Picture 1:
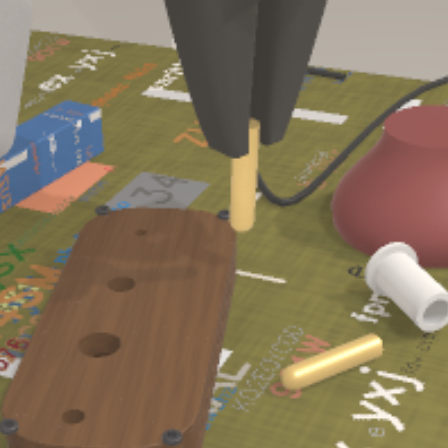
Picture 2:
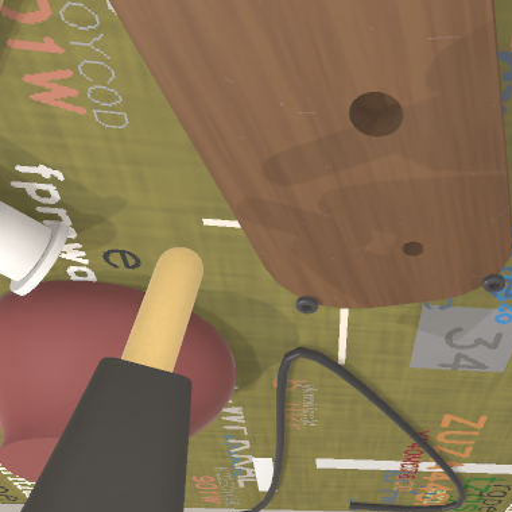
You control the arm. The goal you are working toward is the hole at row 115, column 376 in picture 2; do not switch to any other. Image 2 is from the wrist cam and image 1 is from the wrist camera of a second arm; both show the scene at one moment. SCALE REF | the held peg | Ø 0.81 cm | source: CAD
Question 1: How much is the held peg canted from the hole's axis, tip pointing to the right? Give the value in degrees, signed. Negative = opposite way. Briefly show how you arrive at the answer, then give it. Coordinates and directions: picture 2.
Tip at (185, 253)
20 mm back along its center line: (155, 342)
If it were straight, that would be at (161, 344)
The difference has a component of 6.4 px to the left
At about 6.44 px/mm, that's 6.4 / 6.44 = 1.0 mm
Its rear end leans asin(1.0 / 20) = 3° that way, so its tip points to the right
Answer: 3
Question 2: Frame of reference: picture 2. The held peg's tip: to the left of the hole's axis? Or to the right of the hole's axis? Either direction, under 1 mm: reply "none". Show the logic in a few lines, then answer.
Tip at (185, 253), hole at (376, 115)
Gap along the axis ≈ 14.7 mm
Pushed straight in, it lands at (200, 196)
Its miss has a component of 158.9 px to the left
Scale that way ≈ 5.52 px/mm
Offset = 158.9 / 5.52 = 28.8 mm
Answer: left
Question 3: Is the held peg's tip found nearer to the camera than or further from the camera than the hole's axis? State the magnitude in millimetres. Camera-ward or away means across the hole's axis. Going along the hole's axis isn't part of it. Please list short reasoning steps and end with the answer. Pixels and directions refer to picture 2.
Picture 2: tip at (185, 253), hole at (376, 115)
Picture 1: tip at (241, 230), hole at (121, 284)
Let g be the gap along the axis, d the offset away from picture 2's camera, and s the offset to the right in picture 2
s ≈ -28.8 mm
In picture 2 it looks 26.9 mm out along the axis: 0.61 g + 0.78 d + 0.16 s = 26.9
In picture 1 it looks 14.7 mm out along the axis: 0.87 g + 0.39 d + 0.32 s = 14.7
Solving: g = 14.4 mm, d = 29.1 mm
Answer: 29.1 mm further
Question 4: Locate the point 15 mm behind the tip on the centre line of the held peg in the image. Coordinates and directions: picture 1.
(243, 188)
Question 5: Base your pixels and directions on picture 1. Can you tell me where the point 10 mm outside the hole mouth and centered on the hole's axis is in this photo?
(119, 257)
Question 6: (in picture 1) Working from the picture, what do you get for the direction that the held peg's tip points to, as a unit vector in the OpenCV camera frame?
[0.00, 0.74, 0.68]
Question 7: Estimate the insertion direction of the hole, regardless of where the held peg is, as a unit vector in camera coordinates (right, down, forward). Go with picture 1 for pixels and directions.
[0.03, 0.76, 0.65]
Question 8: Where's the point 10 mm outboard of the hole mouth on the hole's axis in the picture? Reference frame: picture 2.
(374, 153)
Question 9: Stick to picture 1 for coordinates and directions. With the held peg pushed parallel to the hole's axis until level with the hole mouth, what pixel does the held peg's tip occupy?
(241, 269)
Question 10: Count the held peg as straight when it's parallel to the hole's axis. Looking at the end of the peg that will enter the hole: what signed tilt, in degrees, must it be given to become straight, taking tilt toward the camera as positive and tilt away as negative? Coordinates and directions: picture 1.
2°
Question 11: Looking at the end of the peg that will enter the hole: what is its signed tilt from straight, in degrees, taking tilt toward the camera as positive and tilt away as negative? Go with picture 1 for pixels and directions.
-2°
